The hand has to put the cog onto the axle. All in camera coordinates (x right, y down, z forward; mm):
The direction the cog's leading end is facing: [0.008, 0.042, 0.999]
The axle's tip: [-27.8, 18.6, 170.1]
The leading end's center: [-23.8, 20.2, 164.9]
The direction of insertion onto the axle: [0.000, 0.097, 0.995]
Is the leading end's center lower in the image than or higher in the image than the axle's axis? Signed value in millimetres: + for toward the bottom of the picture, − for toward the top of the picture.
+2.2
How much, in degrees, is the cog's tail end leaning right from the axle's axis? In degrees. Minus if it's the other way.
0
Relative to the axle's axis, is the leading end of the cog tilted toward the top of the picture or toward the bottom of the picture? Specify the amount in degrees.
Up, 3°
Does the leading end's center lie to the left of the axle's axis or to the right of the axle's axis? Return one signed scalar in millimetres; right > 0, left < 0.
+4.0
